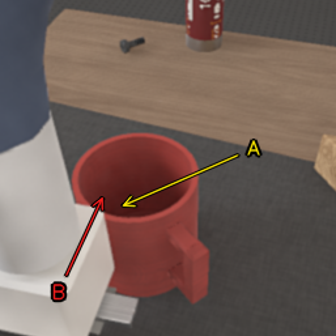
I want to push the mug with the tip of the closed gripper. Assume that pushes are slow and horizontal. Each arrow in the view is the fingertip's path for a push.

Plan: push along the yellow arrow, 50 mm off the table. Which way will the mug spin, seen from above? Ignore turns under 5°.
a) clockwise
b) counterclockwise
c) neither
b
